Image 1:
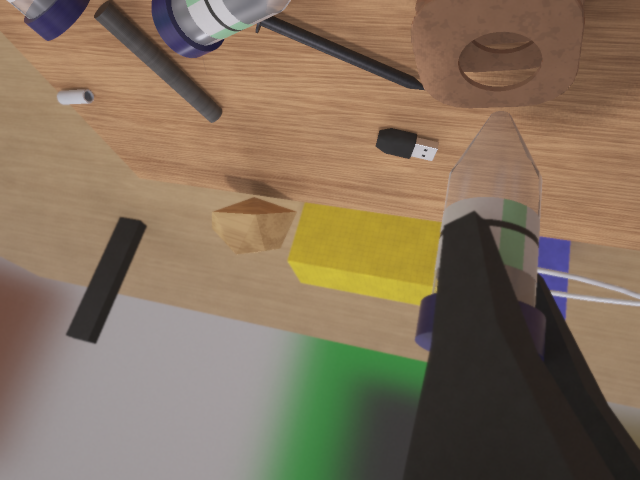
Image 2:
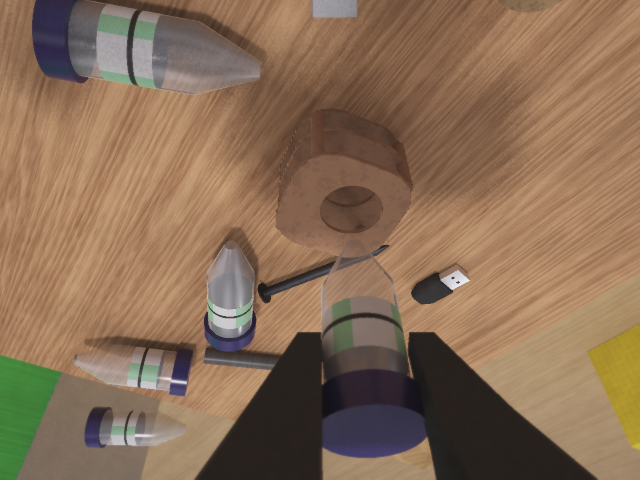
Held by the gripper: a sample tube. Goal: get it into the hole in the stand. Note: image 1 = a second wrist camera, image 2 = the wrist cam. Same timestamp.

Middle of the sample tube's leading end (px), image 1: x=500, y=117
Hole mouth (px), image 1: x=498, y=63
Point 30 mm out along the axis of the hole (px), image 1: x=487, y=139
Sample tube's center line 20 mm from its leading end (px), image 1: x=494, y=174
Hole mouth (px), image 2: x=351, y=210
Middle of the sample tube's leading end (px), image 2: x=353, y=245
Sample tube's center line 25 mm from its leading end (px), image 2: x=358, y=297
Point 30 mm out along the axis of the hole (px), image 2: x=355, y=264
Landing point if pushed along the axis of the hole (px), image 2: x=350, y=204
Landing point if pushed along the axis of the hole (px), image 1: x=508, y=58

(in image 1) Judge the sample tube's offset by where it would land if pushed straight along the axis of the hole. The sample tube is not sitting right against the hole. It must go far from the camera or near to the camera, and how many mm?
Far from the camera, by 2.1 mm.

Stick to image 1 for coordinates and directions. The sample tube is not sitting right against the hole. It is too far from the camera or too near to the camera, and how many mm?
Too near to the camera, by 2.1 mm.

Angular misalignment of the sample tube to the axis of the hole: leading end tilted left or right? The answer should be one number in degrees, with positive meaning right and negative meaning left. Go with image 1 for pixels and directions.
-1

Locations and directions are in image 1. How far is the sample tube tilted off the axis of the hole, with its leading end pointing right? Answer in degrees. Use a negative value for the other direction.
-1
